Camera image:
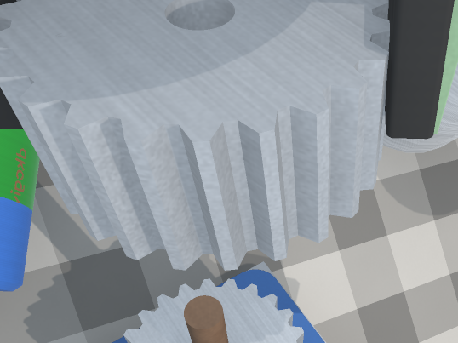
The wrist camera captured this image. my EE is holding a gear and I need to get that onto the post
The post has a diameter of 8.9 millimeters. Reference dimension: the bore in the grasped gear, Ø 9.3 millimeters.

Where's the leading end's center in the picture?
(225, 145)

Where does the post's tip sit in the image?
(203, 312)

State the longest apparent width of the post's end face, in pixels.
39 px

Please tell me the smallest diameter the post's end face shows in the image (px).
33 px

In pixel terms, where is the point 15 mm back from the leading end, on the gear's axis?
(210, 66)

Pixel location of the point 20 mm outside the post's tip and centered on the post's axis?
(193, 268)

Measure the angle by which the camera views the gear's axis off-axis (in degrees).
50°

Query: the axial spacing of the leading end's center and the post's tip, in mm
48.4 mm

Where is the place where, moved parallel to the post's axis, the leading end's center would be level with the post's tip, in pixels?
(239, 285)

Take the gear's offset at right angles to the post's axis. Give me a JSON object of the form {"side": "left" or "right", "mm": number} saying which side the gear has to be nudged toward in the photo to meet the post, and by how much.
{"side": "left", "mm": 9.3}

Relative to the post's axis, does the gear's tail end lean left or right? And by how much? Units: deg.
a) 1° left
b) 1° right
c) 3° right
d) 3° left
d

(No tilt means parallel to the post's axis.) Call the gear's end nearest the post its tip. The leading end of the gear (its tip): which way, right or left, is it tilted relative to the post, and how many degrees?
Right, 3°

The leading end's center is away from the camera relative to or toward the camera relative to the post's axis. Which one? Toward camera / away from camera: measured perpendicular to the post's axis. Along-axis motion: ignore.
Away

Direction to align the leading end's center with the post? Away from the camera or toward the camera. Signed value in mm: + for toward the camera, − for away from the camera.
5.7

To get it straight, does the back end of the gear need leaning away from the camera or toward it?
Toward the camera
